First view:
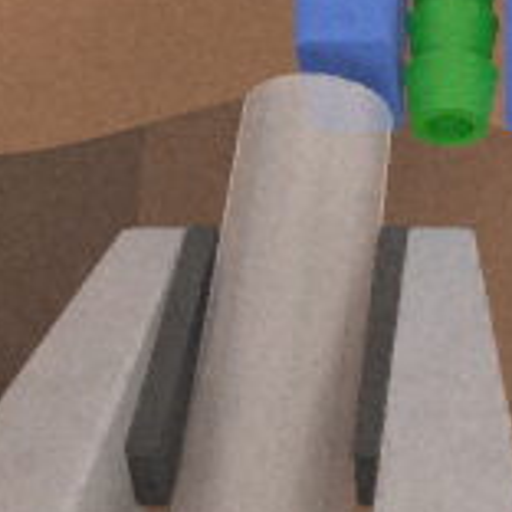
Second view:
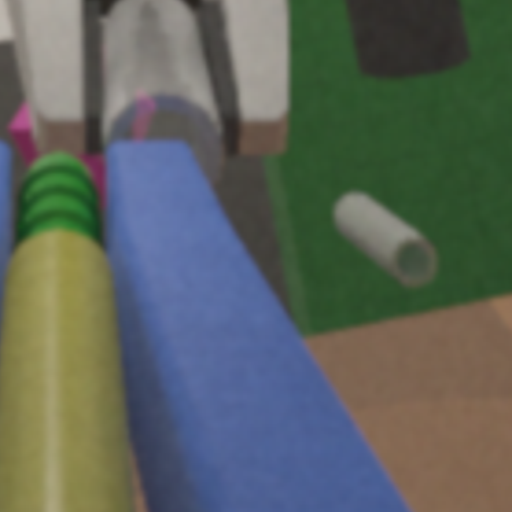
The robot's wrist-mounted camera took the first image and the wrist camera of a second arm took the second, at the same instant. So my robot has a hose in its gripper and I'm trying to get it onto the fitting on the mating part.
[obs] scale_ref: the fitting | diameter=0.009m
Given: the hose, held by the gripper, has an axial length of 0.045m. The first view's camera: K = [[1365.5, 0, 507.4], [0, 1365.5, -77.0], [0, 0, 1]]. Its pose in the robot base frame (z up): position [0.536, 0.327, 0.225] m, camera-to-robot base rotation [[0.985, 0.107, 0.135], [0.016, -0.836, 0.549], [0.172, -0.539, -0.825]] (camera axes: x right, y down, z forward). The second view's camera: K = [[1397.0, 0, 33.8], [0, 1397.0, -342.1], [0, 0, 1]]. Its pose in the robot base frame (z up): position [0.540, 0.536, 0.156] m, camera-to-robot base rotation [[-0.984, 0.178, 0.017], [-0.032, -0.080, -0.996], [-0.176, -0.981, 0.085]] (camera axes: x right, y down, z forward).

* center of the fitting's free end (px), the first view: (449,127)
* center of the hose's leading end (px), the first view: (318,111)
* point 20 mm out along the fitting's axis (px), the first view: (443,341)
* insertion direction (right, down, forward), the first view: [0.00, -0.78, 0.62]
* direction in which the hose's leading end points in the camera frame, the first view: [0.04, -0.78, 0.62]
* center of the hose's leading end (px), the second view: (164,152)
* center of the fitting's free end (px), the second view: (58,185)
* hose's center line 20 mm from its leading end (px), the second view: (157,92)
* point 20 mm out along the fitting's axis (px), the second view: (58,122)
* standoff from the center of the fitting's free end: 0.4 mm
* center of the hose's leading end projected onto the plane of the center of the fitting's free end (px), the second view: (164,153)
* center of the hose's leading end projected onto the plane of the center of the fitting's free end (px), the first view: (319,107)

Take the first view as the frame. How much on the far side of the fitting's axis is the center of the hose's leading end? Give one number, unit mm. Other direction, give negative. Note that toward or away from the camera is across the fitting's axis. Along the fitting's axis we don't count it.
-2.3

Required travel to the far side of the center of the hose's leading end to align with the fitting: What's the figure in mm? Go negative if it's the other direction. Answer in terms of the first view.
2.3

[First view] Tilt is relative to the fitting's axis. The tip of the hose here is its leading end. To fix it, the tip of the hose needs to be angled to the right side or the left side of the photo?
It needs to be angled to the left side.

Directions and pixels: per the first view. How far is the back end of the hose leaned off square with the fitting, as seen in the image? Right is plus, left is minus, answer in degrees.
-2°

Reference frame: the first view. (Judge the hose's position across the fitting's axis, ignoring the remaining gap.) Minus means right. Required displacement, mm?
-11.8 mm

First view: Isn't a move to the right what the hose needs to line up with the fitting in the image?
Yes

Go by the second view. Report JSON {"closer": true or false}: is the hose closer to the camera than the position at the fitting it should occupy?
{"closer": true}

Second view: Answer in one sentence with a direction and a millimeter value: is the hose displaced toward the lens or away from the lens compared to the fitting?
It is displaced 2.3 mm toward the lens.
